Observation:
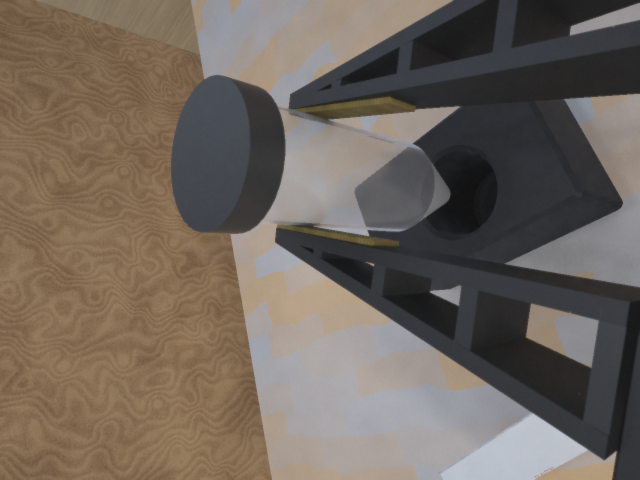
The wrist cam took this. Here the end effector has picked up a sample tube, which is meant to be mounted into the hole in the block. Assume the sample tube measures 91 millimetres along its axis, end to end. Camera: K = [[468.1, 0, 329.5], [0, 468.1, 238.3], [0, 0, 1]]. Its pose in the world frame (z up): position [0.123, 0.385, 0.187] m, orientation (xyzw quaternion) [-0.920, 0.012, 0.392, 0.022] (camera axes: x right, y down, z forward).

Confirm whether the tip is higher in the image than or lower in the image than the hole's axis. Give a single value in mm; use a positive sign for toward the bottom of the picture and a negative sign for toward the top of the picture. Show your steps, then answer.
Tip at x=441, y=194, hole at x=454, y=192
Gap along the axis ≈ 4.7 mm
Pushed straight in, it lands at x=448, y=195
Its miss has a component of 4.0 px toward the bottom of the picture
Scale that way ≈ 2.85 px/mm
Offset = 4.0 / 2.85 = 1.4 mm
Answer: 1.4
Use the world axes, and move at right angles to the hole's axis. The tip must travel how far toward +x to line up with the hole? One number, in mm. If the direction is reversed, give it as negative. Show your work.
Move toward the bottom of the picture ≈ -1.4 mm, along [-0.26, -0.97, 0.00]
Move away from the viewer ≈ -2.0 mm, along [-0.97, 0.26, 0.00]
x: -1.4 × -0.26 + -2.0 × -0.97 = 2.3 mm
Answer: 2.3
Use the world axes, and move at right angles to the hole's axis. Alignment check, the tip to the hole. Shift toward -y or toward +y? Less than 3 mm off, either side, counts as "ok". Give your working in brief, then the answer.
Move toward the bottom of the picture ≈ -1.4 mm, along [-0.26, -0.97, 0.00]
Move away from the viewer ≈ -2.0 mm, along [-0.97, 0.26, 0.00]
y: -1.4 × -0.97 + -2.0 × 0.26 = 0.8 mm
Answer: ok
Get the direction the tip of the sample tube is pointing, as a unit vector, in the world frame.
[0.00, 0.00, -1.00]
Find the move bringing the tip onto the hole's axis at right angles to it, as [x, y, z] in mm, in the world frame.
[2.3, 0.8, 0.0]
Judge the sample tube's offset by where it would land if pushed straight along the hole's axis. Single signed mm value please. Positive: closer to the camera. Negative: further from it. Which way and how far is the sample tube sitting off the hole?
-2.0
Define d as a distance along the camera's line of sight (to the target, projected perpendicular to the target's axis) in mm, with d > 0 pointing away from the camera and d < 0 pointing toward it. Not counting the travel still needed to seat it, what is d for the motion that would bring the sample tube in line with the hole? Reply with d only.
-2.0
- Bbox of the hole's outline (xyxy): [418, 149, 495, 235]
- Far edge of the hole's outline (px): x=419, y=186
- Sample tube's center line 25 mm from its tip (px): x=396, y=187
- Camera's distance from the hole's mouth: 17.1 cm
